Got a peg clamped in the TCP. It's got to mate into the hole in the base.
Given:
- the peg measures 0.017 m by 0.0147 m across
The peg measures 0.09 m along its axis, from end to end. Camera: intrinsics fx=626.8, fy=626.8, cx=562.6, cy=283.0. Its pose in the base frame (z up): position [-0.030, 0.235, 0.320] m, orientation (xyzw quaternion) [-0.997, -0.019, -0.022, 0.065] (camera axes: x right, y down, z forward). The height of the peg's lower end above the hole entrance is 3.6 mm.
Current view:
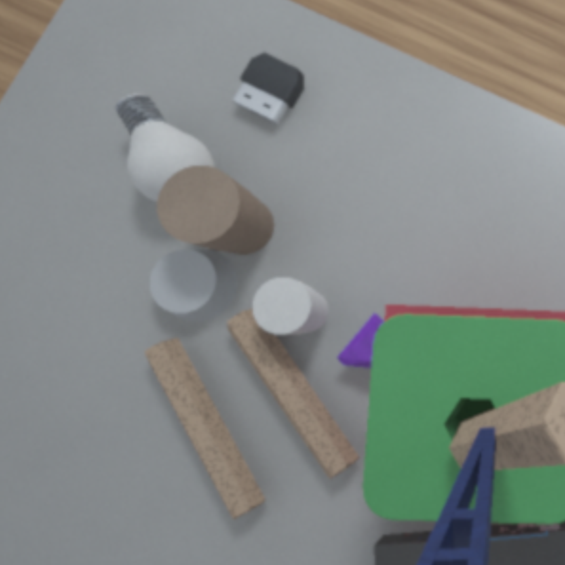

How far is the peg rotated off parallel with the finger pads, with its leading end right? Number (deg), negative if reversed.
-18
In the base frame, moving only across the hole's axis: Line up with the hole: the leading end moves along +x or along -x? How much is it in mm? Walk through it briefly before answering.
Move right ≈ -0.9 mm, along [1.00, 0.04, 0.00]
Move down in the image ≈ -6.2 mm, along [0.04, -1.00, 0.00]
x: -0.9 × 1.0 + -6.2 × 0.04 = -1.1 mm
So: 1.1 mm -x
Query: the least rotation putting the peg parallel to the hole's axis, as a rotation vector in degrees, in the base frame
[10, -18, 0]
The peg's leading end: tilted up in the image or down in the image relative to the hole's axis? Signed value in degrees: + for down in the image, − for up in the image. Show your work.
Leading end at x=475, y=446
50 mm back along its center line: x=523, y=435
If it were straight, that would be at x=456, y=474
The difference has a component of 35.9 px up in the image
At about 4.34 px/mm, that's 35.9 / 4.34 = 8.3 mm
Its rear end leans asin(8.3 / 50) = 10° that way, so its leading end points down in the image
So: 10
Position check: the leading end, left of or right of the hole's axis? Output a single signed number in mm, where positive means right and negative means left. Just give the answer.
0.9
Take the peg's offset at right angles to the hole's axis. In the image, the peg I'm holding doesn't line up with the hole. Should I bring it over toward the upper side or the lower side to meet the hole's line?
upper
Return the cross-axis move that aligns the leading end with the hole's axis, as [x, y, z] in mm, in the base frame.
[-1.1, 6.2, 0.0]
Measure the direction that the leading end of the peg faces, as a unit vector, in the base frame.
[-0.30, -0.18, -0.94]
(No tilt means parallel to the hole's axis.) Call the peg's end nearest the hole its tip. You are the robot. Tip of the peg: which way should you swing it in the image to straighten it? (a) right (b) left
a
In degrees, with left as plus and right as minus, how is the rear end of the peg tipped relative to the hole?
-18°
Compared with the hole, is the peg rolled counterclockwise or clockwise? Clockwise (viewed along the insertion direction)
Counterclockwise
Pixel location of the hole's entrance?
x=474, y=425
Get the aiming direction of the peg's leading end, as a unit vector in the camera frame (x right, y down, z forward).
[-0.35, 0.28, 0.89]
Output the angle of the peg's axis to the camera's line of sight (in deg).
13
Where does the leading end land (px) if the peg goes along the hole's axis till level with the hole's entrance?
x=476, y=445
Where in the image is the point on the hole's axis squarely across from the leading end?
x=473, y=426
